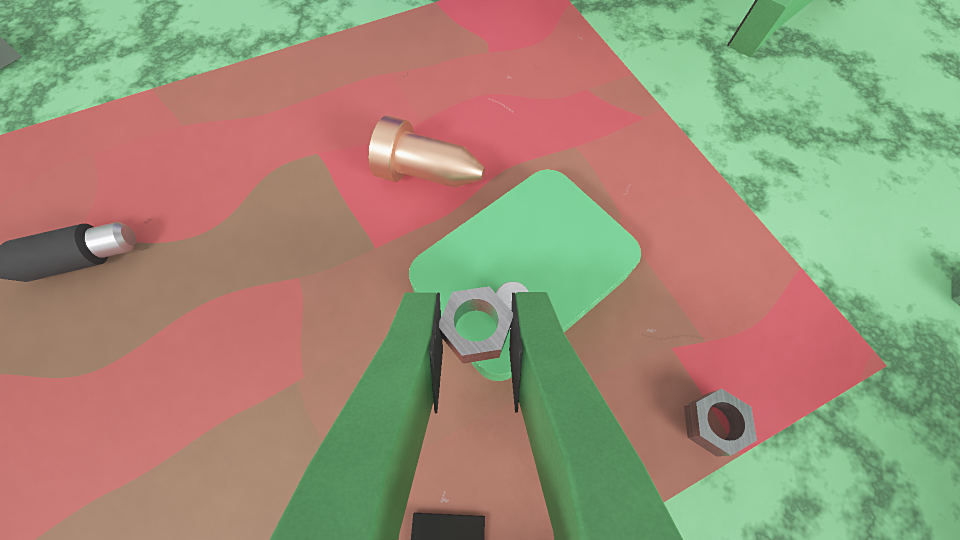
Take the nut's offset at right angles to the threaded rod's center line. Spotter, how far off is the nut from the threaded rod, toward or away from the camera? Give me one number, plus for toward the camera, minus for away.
+15 mm

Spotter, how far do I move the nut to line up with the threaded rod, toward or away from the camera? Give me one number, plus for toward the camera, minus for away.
-15 mm

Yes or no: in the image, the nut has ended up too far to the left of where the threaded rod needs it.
Yes

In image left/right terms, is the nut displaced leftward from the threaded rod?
Yes
